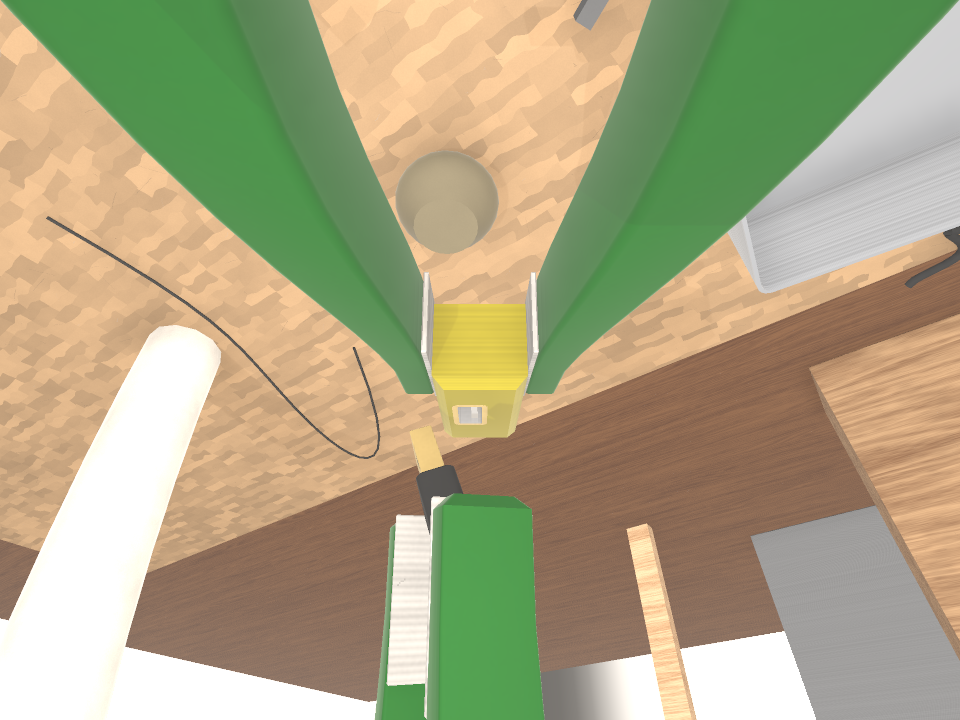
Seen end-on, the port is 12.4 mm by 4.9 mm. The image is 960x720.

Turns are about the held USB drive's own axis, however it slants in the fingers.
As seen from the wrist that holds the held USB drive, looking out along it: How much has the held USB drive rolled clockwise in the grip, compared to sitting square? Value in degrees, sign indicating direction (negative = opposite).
-16
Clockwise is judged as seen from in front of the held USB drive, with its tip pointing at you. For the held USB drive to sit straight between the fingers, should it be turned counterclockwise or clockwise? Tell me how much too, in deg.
Counterclockwise, 16 deg
